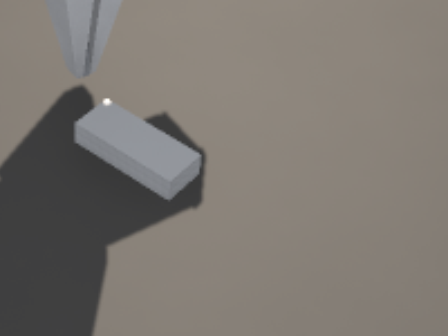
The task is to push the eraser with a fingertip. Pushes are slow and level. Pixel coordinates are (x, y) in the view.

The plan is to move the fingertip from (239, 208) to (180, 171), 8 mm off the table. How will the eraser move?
It slides along with almost no turn.
